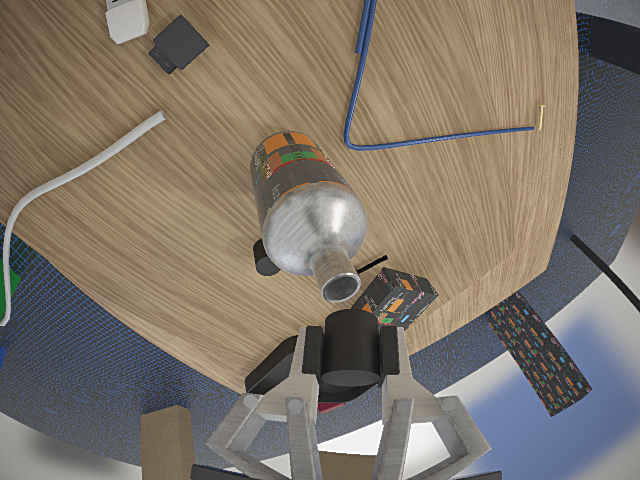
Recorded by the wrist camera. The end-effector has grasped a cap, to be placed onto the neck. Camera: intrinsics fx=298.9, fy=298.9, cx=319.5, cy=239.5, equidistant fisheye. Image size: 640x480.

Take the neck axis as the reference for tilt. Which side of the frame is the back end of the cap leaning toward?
Left

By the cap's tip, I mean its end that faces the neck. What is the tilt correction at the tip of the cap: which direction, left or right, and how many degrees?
Left, 21°

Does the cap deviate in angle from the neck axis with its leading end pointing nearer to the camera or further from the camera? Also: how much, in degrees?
Nearer, 2°

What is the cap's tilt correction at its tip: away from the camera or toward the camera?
The tip needs 2° away from the camera.

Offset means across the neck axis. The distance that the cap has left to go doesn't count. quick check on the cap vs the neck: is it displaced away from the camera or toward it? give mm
away from the camera, 7.2 mm

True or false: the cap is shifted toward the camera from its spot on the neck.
False
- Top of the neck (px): (341, 289)
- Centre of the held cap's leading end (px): (351, 321)
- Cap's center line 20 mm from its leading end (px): (350, 368)
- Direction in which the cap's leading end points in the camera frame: [0.07, -0.73, 0.68]
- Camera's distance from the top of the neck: 12.1 cm
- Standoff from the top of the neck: 11.7 mm
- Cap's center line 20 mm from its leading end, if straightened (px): (369, 363)
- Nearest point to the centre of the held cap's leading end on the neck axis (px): (351, 310)
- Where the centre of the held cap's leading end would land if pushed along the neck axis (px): (342, 300)
